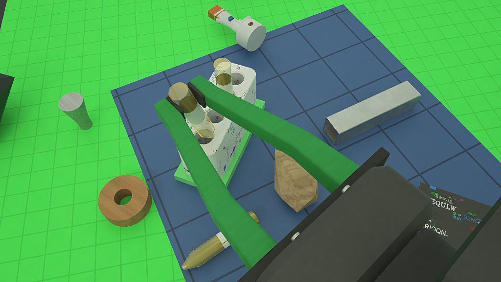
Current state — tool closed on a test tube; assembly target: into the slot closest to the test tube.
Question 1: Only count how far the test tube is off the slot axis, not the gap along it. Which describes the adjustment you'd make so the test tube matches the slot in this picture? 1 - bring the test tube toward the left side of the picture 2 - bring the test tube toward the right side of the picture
1

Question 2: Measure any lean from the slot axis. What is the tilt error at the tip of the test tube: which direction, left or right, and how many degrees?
Right, 12.2°

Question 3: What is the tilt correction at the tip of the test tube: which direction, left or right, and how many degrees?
Left, 12.2°

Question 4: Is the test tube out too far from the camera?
No

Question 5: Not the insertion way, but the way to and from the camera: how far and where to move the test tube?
2.2 mm farther from the camera

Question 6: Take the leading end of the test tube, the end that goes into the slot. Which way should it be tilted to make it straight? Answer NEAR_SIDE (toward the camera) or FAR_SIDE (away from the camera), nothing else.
NEAR_SIDE

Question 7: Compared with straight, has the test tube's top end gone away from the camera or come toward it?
Toward
